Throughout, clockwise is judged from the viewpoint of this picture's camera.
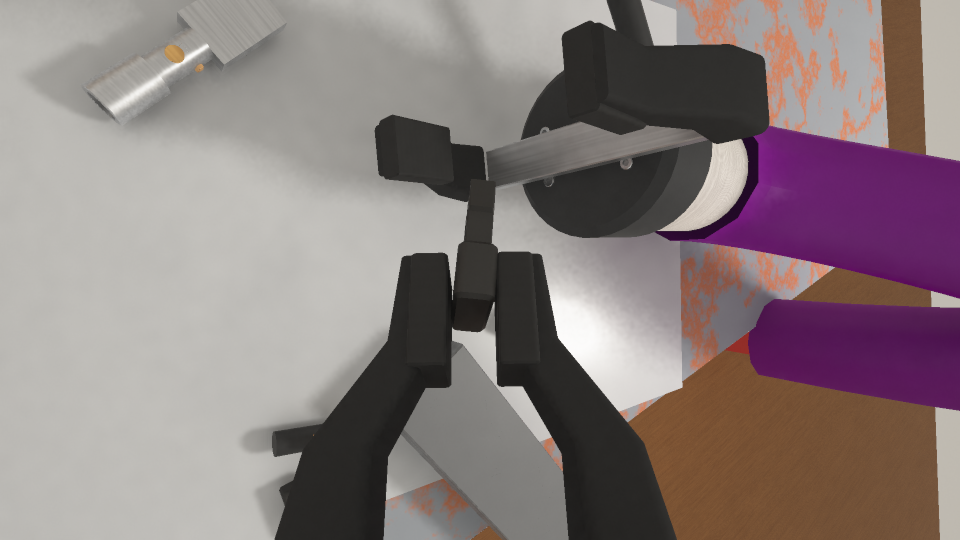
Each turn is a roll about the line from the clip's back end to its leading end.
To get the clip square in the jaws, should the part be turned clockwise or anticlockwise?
Anticlockwise
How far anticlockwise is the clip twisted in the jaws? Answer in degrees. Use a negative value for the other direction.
-5
